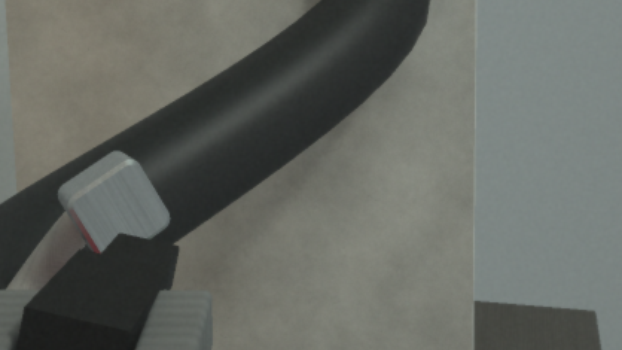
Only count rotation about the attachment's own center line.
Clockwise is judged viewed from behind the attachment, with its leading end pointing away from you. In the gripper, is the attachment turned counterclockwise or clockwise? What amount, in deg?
11.3° clockwise
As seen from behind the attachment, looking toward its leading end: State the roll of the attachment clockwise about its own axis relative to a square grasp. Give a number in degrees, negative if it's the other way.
11.3
